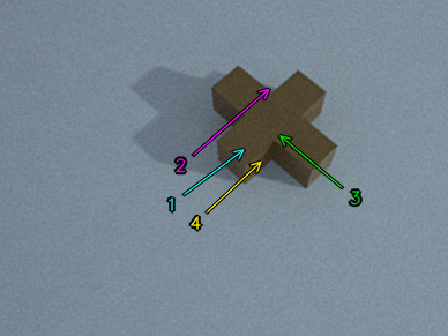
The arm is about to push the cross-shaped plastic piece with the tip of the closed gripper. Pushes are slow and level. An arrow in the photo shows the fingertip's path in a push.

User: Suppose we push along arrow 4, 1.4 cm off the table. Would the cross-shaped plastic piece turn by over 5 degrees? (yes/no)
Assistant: yes
